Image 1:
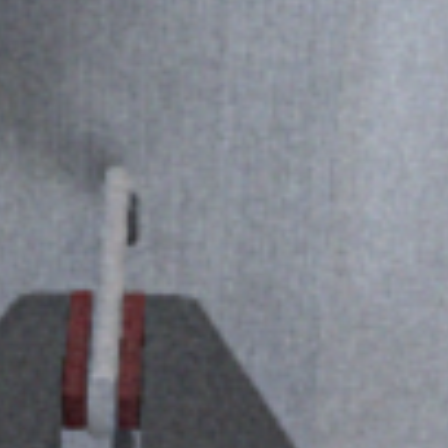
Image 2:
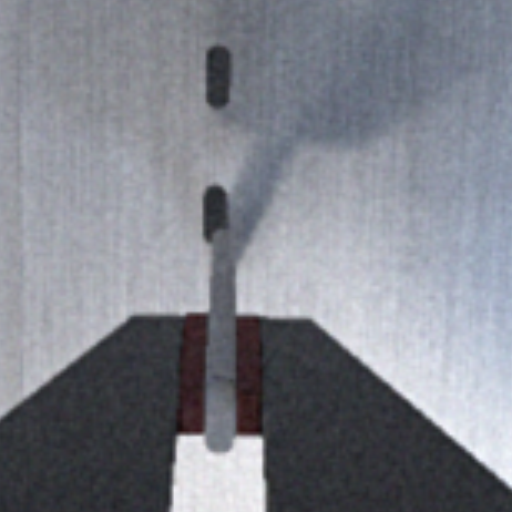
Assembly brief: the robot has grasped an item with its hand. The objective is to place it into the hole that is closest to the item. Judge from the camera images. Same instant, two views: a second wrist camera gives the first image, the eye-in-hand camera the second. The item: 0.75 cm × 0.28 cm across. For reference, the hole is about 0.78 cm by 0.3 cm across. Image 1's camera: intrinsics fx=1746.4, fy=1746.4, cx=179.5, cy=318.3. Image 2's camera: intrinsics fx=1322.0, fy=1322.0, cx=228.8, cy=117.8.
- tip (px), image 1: (116, 195)
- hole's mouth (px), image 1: (126, 219)
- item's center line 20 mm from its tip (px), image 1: (110, 281)
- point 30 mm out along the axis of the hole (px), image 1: (171, 354)
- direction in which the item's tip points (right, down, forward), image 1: [0.00, -0.51, 0.86]
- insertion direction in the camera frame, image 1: [-0.18, -0.52, 0.84]
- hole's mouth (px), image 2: (215, 215)
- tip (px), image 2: (223, 258)
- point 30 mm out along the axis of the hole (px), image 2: (156, 293)
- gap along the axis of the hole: 2.6 mm
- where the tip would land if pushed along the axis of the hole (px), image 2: (227, 252)
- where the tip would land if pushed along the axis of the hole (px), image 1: (113, 185)

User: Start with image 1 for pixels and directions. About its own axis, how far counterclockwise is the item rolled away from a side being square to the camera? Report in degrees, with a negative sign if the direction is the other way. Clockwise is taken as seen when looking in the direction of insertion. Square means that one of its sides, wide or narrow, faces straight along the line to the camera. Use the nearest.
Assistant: 3

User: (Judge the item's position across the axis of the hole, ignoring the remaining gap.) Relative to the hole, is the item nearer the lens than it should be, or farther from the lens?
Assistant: Nearer

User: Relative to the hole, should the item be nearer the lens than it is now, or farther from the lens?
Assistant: Farther

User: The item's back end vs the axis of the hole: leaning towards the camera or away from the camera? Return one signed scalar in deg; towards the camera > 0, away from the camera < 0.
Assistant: 4

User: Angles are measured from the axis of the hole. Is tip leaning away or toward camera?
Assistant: away

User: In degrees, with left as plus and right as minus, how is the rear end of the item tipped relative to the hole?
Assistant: +10°
